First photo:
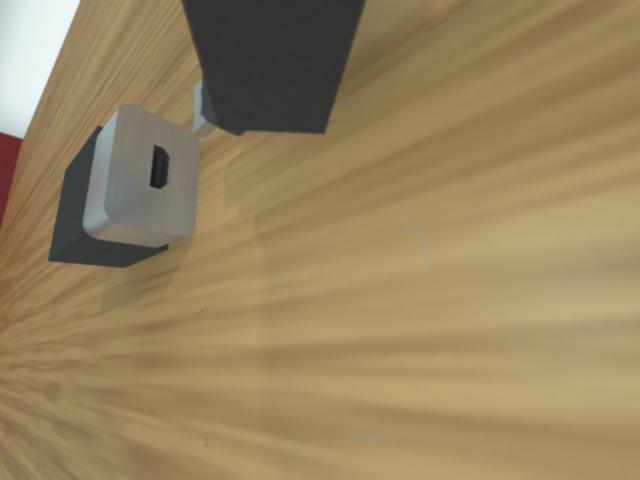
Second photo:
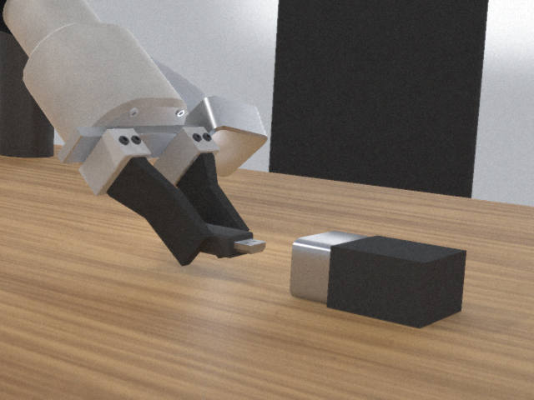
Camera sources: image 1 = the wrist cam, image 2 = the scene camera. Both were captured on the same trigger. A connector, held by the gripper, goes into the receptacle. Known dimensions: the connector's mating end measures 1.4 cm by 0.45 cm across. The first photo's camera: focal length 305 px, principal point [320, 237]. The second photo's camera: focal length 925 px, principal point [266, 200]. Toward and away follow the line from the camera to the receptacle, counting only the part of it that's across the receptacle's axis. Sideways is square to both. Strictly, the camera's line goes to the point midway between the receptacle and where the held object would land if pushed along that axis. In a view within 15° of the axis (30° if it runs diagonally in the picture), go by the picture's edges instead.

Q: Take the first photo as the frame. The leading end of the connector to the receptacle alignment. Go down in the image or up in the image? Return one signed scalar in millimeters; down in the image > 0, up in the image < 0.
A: 3.6
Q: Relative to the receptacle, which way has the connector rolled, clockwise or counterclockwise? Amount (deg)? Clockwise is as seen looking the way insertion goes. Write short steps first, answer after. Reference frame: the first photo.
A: Across its tip, its midline runs from [193, 110] to [210, 118]
Matched to the receptacle, that would run from [193, 110] to [210, 118]
So it's rolled about 0°
Answer: 0°
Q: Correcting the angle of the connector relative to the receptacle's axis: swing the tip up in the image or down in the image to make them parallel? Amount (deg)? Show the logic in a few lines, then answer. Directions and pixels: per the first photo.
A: Tip at [202, 114]
10 mm back along its center line: [223, 92]
If it were straight, that would be at [224, 94]
The difference has a component of 2.5 px up in the image
At about 4.91 px/mm, that's 2.5 / 4.91 = 0.5 mm
Its rear end leans asin(0.5 / 10) = 3° that way, so its tip points down in the image
Answer: Up, 3°
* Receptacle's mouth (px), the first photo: [160, 167]
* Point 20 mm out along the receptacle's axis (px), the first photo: [192, 142]
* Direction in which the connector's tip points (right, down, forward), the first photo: [-0.75, 0.28, 0.60]
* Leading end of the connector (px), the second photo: [257, 248]
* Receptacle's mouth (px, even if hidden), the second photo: [313, 263]
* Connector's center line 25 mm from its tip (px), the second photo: [214, 239]
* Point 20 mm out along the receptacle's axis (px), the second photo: [277, 256]
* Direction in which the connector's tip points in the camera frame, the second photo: [0.84, 0.14, -0.52]
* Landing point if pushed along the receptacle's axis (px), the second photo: [311, 258]
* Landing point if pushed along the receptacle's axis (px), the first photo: [152, 157]
